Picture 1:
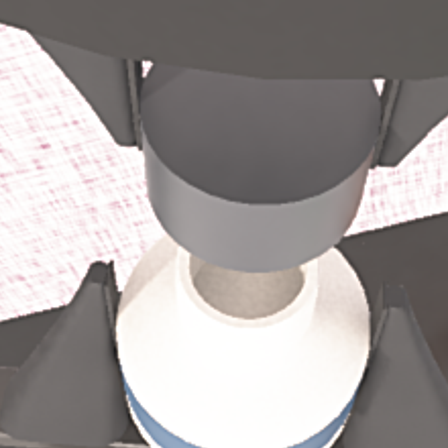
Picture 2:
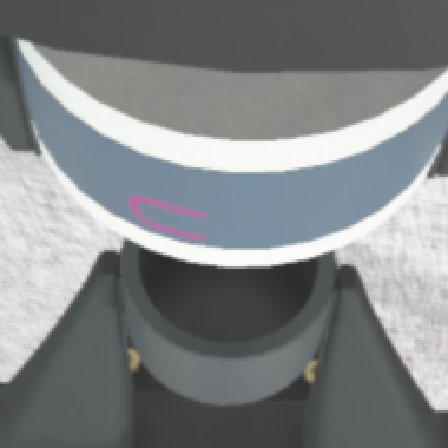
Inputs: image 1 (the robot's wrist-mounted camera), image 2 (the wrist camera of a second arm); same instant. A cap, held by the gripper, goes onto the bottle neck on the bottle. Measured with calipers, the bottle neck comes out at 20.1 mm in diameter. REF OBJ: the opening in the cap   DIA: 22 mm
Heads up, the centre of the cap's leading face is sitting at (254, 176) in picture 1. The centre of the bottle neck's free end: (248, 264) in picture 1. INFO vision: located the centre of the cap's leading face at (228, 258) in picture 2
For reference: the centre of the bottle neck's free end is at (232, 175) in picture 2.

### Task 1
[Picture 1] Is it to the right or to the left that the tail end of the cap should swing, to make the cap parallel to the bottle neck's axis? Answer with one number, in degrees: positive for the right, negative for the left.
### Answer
0

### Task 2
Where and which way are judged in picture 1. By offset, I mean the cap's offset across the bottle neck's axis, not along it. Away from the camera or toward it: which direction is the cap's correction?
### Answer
Toward the camera.

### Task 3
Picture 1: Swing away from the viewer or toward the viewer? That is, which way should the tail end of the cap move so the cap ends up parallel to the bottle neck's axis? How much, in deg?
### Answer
0°
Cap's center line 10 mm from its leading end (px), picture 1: (258, 127)
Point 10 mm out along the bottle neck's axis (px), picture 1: (251, 227)
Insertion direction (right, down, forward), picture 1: [-0.03, 0.61, 0.79]
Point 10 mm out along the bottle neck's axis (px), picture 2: (230, 221)
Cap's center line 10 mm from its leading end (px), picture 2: (226, 293)
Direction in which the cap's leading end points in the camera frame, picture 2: [0.01, -0.56, -0.83]
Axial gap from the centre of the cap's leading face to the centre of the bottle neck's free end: 20.6 mm
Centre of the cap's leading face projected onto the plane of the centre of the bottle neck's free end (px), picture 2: (233, 169)
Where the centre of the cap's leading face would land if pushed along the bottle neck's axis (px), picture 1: (248, 259)
